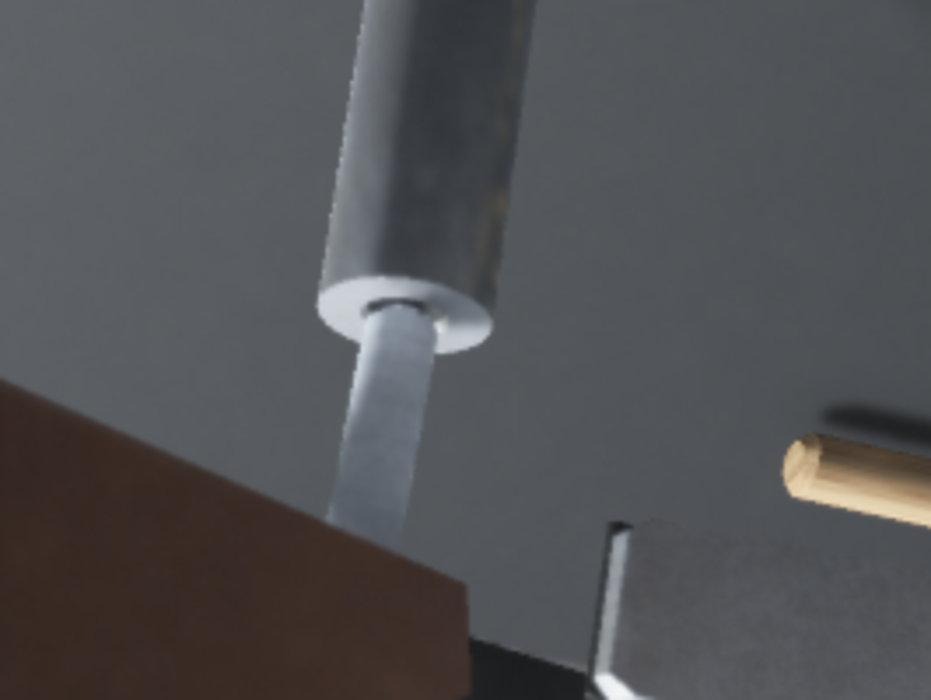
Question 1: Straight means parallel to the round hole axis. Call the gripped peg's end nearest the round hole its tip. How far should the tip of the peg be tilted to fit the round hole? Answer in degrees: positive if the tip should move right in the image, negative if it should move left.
-2°
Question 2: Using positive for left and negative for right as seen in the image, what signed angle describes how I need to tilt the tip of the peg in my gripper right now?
2°
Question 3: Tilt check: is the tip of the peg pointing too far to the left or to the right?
right
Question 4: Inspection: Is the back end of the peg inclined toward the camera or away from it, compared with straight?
The back end is inclined 5° toward the camera.
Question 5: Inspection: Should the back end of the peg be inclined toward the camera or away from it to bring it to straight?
The back end should be inclined 5° away from the camera.
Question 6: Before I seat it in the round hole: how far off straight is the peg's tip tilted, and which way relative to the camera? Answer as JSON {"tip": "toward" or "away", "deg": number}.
{"tip": "away", "deg": 5}
